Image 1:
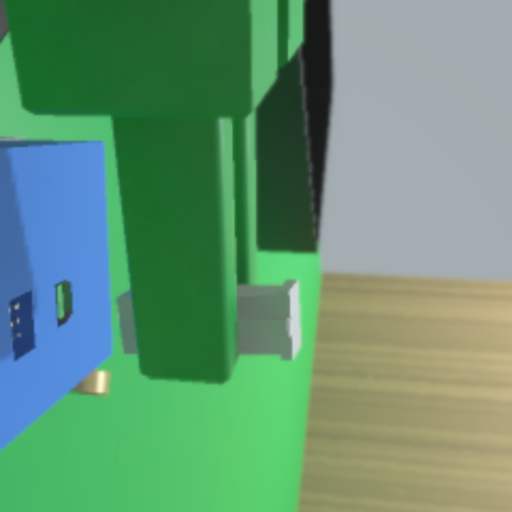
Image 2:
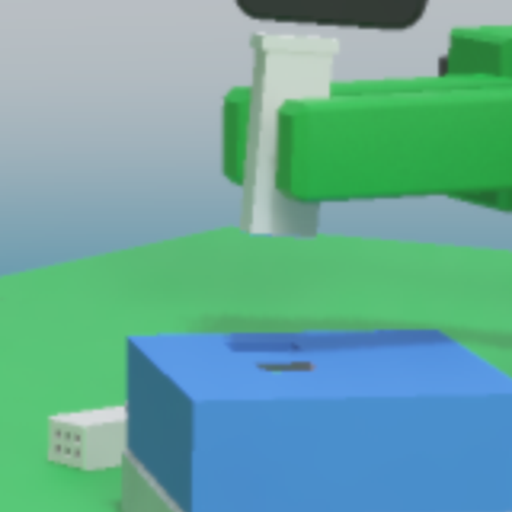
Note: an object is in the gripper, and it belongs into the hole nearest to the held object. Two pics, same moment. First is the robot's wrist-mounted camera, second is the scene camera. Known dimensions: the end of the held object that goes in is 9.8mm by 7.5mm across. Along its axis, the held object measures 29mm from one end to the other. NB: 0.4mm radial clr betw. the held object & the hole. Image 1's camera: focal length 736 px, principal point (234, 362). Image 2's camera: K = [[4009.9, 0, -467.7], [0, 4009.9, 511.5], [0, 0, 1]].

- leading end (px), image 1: (127, 319)
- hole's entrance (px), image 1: (23, 325)
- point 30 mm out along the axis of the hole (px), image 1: (193, 336)
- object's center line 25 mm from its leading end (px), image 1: (270, 319)
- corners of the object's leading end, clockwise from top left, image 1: (115, 297), (132, 286), (138, 340), (122, 353)
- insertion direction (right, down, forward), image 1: [-0.98, -0.07, 0.17]
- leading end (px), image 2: (277, 235)
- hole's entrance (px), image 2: (263, 347)
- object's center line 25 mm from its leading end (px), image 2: (292, 65)
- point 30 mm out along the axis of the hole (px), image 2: (266, 146)
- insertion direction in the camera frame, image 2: [0.02, 0.98, 0.21]
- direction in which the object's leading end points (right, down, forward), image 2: [-0.06, 0.99, 0.14]
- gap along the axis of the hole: 17.4 mm
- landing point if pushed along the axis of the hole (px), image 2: (275, 351)
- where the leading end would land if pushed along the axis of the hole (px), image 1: (32, 313)

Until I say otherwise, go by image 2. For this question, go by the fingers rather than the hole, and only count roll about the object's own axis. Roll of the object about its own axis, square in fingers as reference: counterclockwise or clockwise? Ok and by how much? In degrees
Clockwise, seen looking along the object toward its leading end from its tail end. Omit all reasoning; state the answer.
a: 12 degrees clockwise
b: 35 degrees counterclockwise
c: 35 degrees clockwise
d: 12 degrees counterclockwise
a

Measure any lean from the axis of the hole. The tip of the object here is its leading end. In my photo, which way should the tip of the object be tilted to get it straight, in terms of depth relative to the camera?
Away from the camera

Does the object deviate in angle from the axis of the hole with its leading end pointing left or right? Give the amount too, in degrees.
left, 4 degrees

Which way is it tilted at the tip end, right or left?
left

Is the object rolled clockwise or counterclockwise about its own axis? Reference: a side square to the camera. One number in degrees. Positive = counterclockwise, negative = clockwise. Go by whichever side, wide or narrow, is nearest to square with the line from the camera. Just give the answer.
+14

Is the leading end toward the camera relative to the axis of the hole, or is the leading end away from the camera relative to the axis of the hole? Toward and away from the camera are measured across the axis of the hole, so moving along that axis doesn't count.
toward

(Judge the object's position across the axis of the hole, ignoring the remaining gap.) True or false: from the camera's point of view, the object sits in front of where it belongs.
True

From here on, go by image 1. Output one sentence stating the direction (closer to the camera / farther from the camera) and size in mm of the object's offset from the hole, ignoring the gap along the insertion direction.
The object is 3.4 mm farther from the camera.

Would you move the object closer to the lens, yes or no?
Yes
